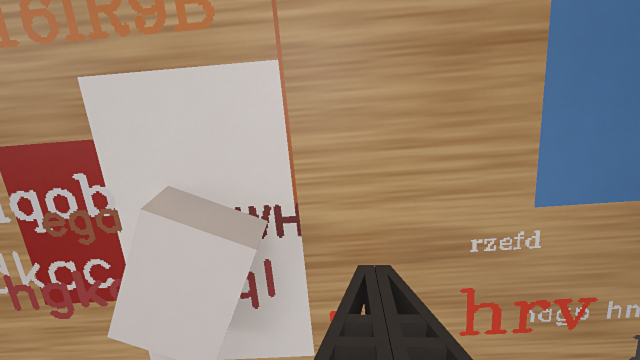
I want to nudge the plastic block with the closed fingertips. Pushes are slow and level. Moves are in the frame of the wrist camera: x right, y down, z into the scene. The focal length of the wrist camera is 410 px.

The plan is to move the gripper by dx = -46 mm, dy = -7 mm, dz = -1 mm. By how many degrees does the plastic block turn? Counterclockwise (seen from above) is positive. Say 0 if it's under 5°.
37

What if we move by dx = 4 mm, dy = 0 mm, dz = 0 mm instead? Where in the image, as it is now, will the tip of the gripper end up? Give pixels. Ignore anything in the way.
[390, 278]

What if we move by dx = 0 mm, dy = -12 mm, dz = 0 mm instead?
[373, 232]

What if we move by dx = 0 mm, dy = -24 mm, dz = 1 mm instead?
[373, 185]
